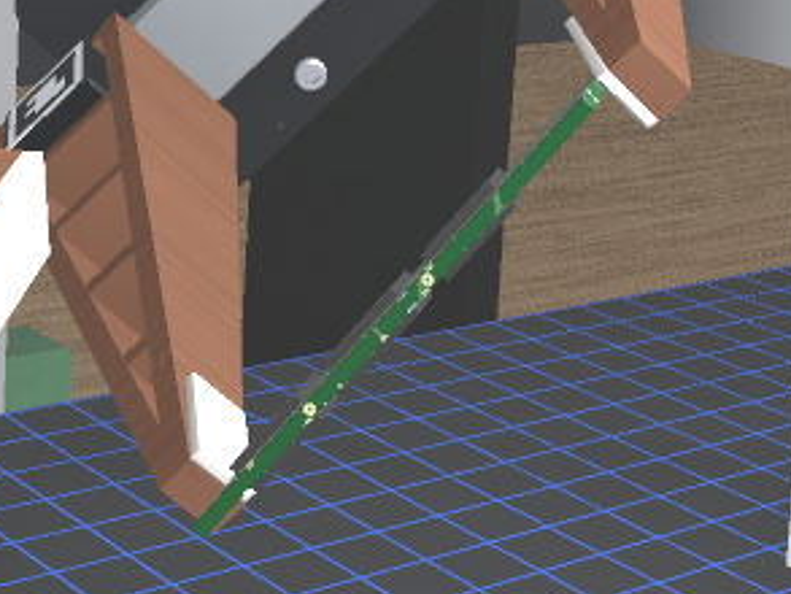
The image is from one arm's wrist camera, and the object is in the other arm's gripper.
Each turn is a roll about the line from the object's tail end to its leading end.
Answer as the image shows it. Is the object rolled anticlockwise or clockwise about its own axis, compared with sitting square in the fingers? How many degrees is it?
Anticlockwise, 4.7°
